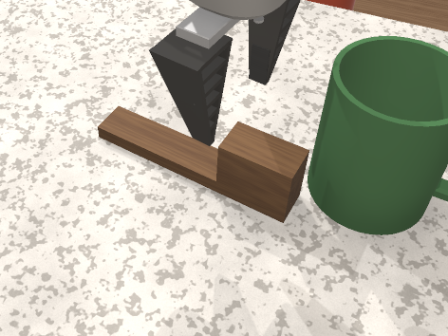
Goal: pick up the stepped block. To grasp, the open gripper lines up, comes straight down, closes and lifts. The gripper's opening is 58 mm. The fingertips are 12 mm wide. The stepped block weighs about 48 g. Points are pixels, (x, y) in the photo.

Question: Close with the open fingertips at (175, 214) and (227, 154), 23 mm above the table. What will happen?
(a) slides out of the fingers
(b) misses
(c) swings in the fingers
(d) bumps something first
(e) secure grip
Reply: d
